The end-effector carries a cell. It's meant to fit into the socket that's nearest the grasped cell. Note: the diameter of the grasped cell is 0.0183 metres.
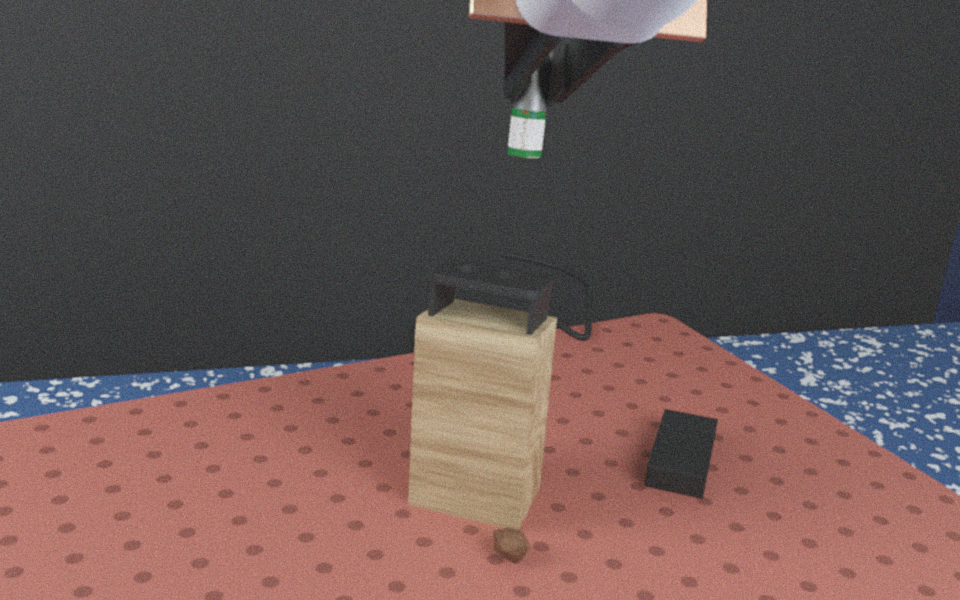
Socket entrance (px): [508, 275]
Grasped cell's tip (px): [524, 155]
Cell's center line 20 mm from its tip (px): [528, 118]
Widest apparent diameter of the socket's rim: 33 px
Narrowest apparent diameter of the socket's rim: 8 px
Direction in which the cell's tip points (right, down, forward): [-0.10, 0.96, 0.26]
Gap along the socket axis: 69.2 mm
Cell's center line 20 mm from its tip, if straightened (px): [528, 118]
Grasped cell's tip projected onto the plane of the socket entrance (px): [510, 278]
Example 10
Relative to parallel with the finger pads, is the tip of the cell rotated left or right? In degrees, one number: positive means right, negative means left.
0
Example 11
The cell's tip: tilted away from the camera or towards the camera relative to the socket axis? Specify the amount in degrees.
0°
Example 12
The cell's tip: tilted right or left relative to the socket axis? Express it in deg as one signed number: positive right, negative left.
0
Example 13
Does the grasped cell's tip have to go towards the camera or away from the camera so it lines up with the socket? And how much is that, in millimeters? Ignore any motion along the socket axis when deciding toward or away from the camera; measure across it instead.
Can't tell exactly from this view: probably between 3.0 mm towards and 8.0 mm away. I'd look again from closer, or from another side.
